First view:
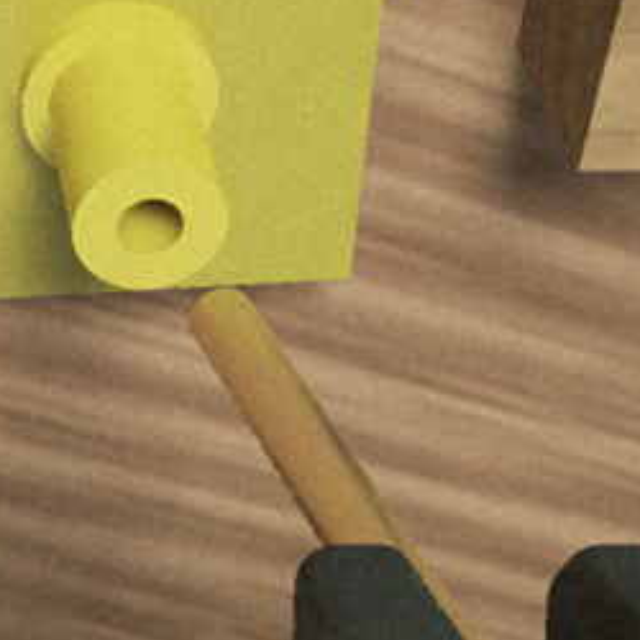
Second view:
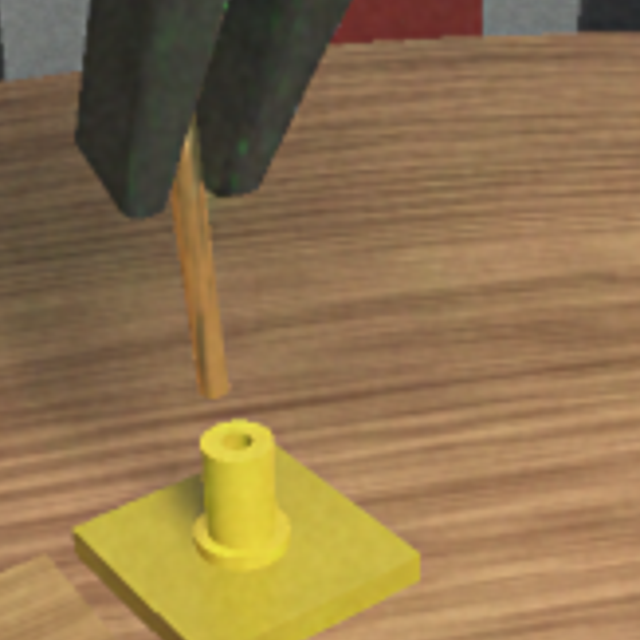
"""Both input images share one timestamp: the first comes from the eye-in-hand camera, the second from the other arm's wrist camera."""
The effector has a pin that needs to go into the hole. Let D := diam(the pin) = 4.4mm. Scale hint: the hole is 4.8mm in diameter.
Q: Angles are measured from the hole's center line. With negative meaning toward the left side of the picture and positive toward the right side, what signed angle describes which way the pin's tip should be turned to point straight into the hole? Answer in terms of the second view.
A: -2.8°

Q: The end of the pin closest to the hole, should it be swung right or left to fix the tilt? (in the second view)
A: It should be swung left.

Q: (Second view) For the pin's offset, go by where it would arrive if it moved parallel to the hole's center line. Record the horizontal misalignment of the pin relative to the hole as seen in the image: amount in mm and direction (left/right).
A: 2.9 mm left

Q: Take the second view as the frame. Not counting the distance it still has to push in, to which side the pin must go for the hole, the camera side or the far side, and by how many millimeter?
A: To the far side, 1.5 mm.

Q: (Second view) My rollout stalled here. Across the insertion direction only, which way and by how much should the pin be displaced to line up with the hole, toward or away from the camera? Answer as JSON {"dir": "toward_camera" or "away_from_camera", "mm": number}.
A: {"dir": "away_from_camera", "mm": 1.5}

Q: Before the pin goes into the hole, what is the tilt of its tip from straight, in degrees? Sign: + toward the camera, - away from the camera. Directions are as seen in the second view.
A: -11.0°

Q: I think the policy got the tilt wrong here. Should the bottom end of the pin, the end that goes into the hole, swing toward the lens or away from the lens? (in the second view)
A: toward
